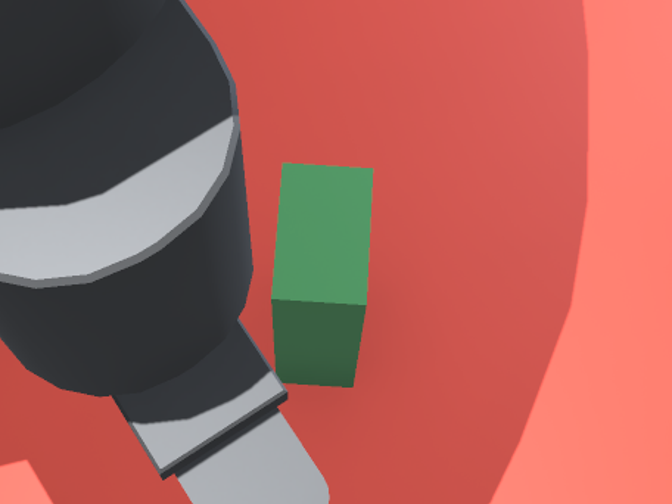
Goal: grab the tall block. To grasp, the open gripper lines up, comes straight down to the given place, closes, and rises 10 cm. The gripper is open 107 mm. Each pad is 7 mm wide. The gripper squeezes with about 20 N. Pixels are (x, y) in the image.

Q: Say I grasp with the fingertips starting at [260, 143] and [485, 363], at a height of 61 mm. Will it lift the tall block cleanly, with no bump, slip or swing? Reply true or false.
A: false
